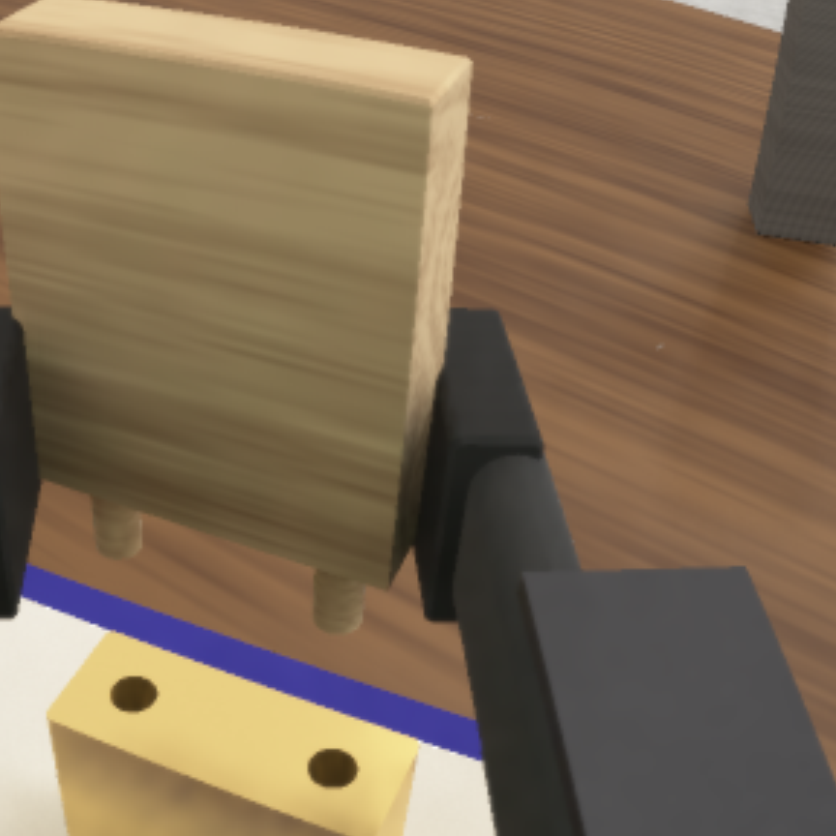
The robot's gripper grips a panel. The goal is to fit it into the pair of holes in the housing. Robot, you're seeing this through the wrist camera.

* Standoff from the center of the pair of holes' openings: 0.0201 m
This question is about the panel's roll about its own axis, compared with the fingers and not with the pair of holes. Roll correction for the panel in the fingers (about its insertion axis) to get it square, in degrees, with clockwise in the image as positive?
-26°
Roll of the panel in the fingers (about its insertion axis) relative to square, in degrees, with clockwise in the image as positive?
26°
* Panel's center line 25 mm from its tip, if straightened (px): (222, 382)
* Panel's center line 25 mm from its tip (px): (222, 381)
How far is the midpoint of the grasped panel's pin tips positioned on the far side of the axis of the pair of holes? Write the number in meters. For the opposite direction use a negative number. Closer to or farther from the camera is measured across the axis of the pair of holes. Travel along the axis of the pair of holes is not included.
+0.0032
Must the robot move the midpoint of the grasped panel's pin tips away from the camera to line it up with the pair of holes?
No
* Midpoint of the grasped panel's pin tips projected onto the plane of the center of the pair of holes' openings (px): (226, 708)
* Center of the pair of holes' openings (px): (230, 730)
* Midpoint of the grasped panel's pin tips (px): (224, 583)
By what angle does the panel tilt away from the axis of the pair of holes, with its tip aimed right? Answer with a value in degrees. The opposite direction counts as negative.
0
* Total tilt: 0°
